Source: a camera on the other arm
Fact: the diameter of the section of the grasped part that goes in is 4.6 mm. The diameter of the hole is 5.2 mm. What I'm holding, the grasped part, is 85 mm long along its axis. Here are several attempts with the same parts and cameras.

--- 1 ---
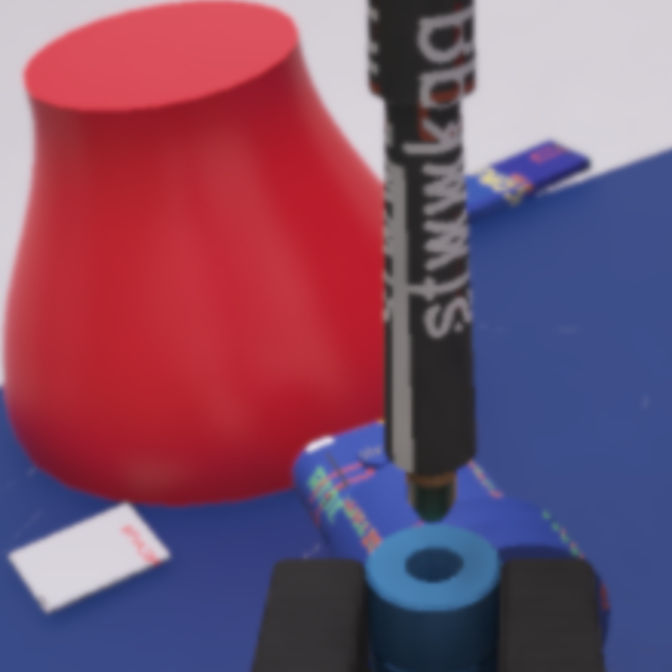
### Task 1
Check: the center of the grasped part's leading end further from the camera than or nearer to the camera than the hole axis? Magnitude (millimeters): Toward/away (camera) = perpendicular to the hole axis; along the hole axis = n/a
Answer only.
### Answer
0.0 mm

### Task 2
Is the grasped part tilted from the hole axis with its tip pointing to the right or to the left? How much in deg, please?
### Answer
0°

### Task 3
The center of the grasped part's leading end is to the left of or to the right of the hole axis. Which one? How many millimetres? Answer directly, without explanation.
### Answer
0.0 mm

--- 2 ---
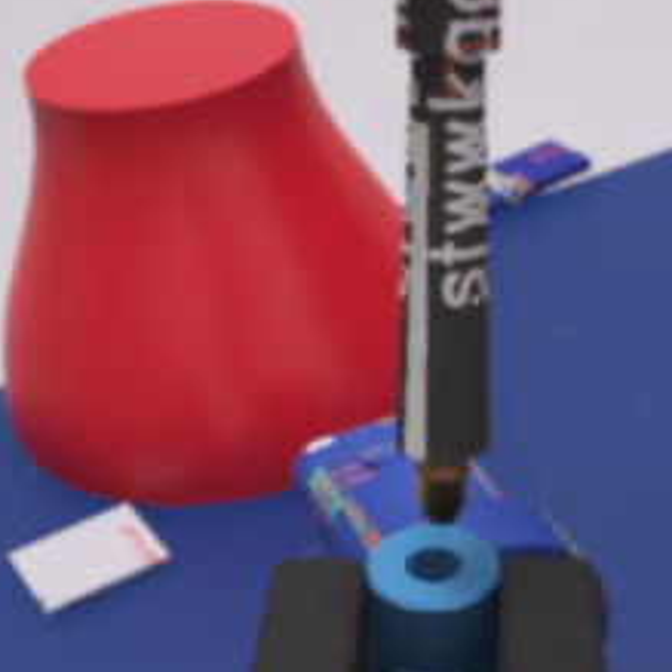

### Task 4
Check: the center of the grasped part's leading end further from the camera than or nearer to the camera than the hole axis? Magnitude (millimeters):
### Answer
3.3 mm nearer

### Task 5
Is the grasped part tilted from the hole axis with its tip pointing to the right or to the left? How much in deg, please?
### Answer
2° left

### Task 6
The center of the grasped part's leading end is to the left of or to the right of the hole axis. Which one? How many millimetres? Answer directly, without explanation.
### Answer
0.8 mm right

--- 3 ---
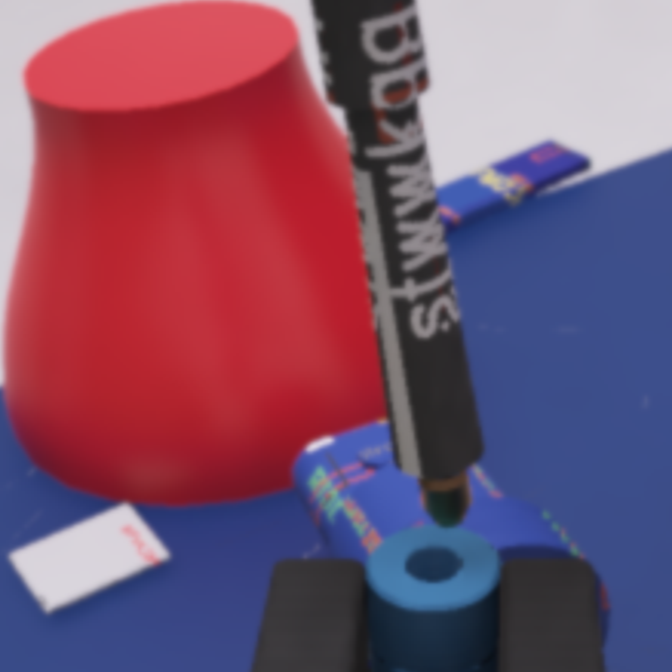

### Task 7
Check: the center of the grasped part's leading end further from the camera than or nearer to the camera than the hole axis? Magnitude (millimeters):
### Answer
0.5 mm further

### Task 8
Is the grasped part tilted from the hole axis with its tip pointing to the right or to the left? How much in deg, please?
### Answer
7° right

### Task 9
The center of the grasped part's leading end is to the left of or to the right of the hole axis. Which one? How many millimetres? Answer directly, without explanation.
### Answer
1.6 mm right

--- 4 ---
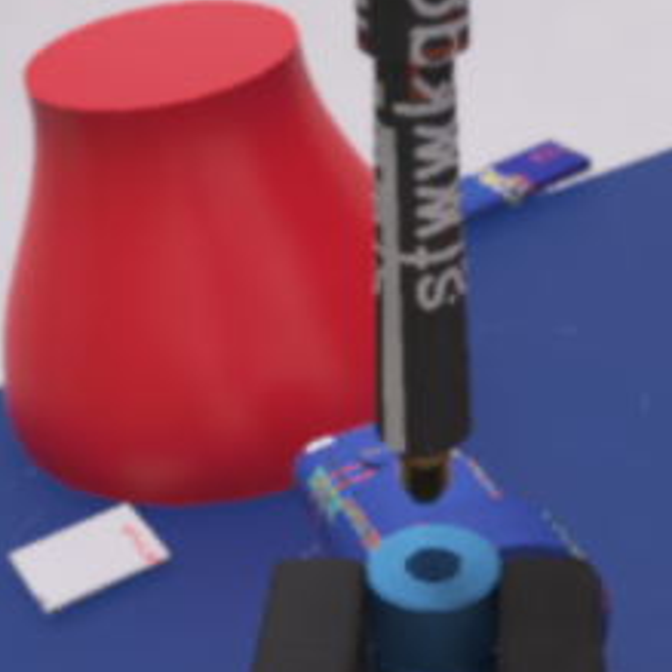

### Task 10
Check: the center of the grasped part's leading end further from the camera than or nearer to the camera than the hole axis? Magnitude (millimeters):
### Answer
3.4 mm nearer

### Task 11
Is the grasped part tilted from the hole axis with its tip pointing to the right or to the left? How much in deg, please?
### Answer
0°

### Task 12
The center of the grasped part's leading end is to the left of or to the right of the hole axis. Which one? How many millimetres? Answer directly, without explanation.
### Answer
0.6 mm left

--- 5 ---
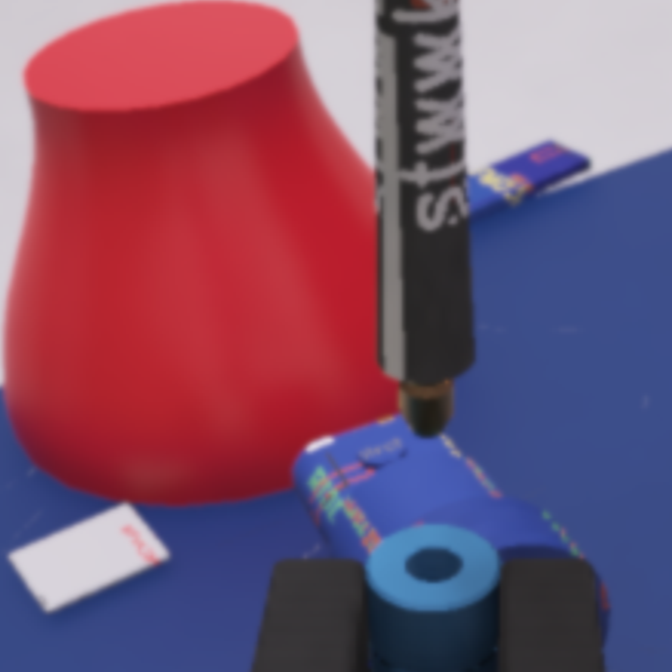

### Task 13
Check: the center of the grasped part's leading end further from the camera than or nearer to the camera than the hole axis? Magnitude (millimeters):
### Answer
2.5 mm nearer

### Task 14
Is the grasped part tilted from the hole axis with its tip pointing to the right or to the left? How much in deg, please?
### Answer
0°

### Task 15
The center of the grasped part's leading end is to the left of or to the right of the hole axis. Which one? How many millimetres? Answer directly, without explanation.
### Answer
0.2 mm left
